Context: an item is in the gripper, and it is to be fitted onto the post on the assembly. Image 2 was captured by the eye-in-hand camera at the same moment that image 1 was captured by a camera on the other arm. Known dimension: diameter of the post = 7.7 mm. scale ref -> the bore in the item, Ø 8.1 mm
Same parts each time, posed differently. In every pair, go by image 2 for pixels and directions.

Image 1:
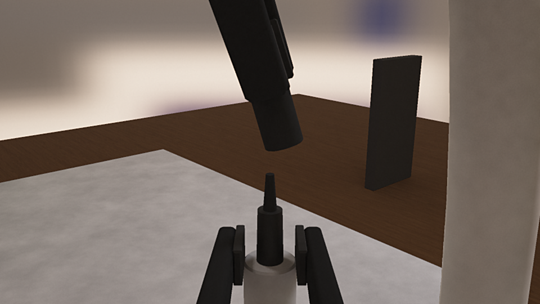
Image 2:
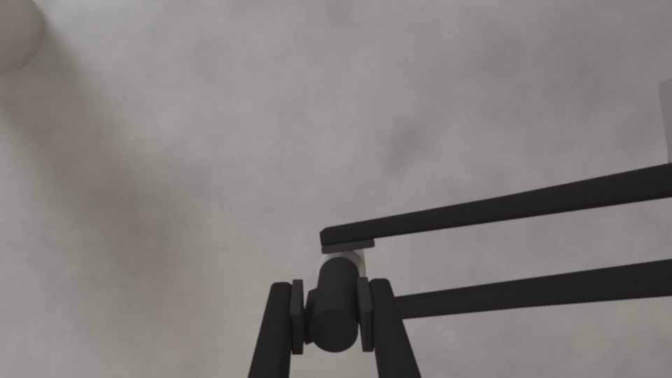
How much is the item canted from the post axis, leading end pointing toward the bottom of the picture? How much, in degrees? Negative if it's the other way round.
-16

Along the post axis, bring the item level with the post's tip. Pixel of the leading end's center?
[340, 271]

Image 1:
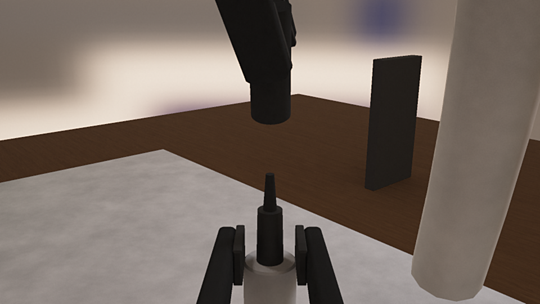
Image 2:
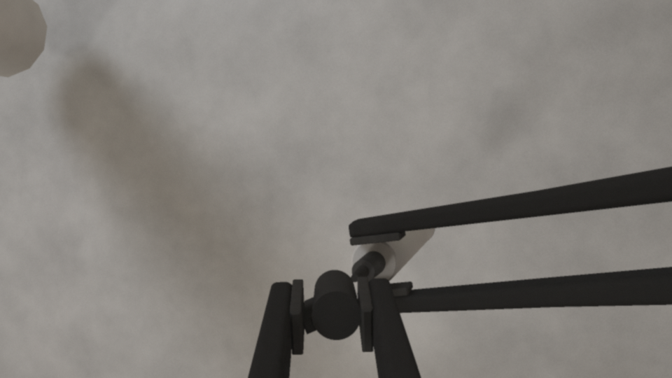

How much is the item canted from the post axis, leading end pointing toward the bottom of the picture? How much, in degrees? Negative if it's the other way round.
1

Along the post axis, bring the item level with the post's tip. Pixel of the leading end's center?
[349, 277]

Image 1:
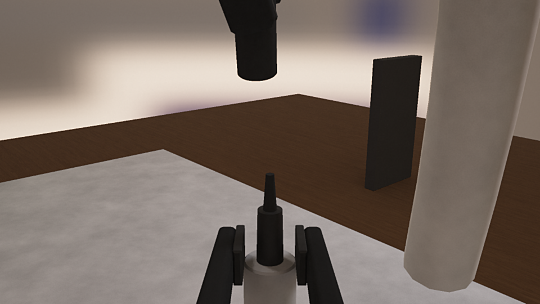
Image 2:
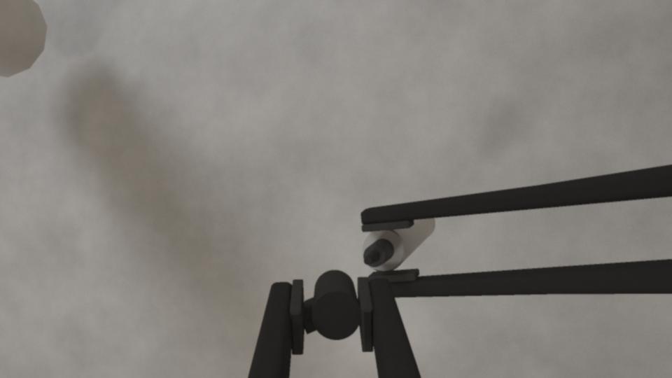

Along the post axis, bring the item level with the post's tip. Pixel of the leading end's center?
[356, 272]

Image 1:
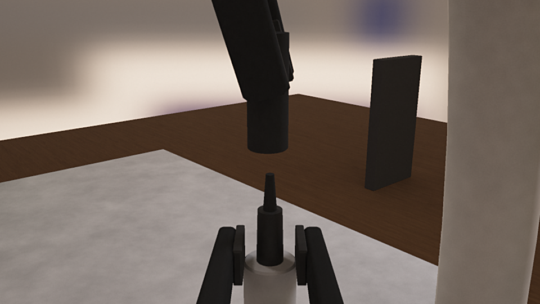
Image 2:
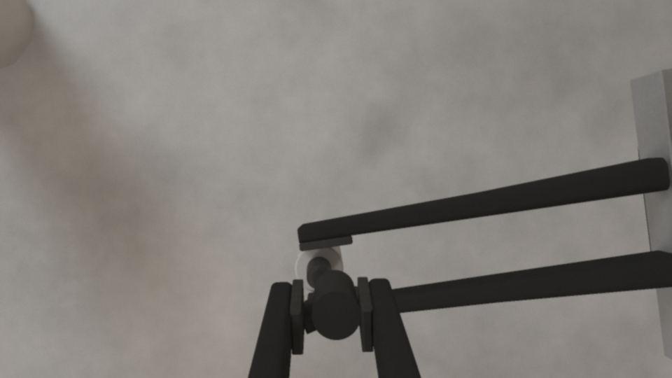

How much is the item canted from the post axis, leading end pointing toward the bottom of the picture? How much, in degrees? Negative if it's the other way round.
0

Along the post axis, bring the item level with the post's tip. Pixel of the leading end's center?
[334, 283]

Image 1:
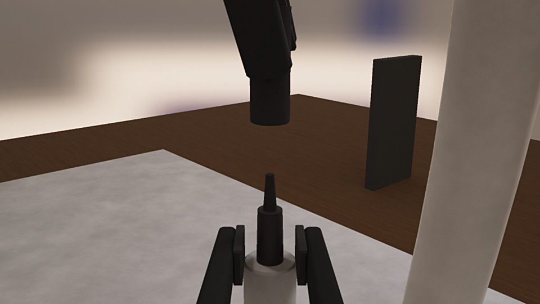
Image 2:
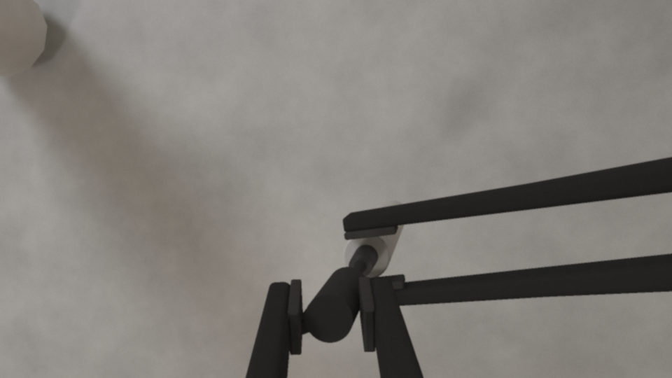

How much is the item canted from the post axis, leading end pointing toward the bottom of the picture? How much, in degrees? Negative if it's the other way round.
0

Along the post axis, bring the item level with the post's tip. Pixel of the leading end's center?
[355, 274]

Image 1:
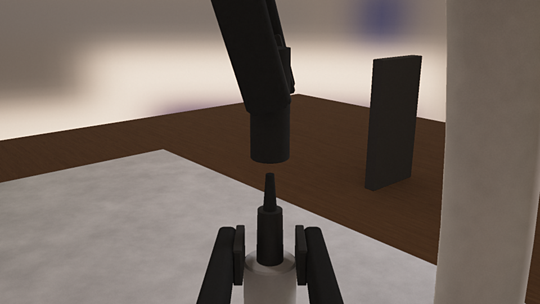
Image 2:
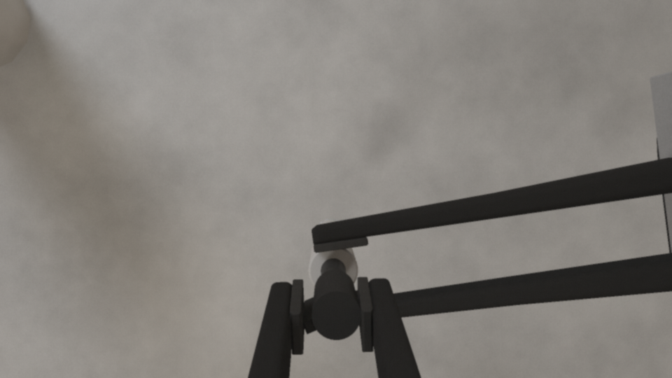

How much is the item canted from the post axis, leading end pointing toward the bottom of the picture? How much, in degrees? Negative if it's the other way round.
0

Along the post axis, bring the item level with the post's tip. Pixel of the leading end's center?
[334, 286]
